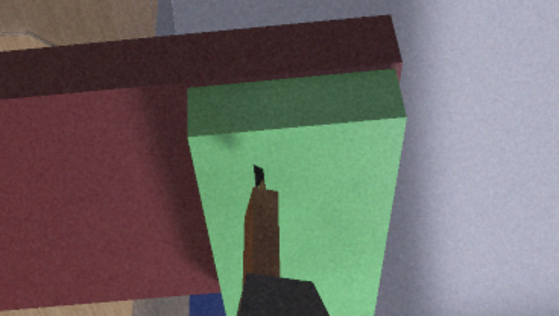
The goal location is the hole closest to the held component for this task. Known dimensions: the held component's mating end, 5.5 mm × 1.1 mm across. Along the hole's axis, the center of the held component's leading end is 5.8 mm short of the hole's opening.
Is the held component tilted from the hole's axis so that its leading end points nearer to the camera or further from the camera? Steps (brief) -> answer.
Leading end at [261, 190]
20 mm back along its center line: [260, 257]
If it were straight, that would be at [266, 268]
The difference has a component of 9.7 px nearer to the camera
At about 3.08 px/mm, that's 9.7 / 3.08 = 3.1 mm
Its back end leans asin(3.1 / 20) = 9° that way, so its leading end points further from the camera
Final answer: Further

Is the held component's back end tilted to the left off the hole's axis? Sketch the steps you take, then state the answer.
Leading end at [261, 190]
20 mm back along its center line: [260, 257]
If it were straight, that would be at [266, 268]
The difference has a component of 5.3 px to the left
At about 5.21 px/mm, that's 5.3 / 5.21 = 1.0 mm
Its back end leans asin(1.0 / 20) = 3° that way, so its leading end points to the right
Final answer: Yes

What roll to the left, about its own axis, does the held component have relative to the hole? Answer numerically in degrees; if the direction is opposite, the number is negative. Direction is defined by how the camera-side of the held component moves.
-17
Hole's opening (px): [259, 176]
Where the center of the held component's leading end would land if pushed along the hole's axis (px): [259, 169]
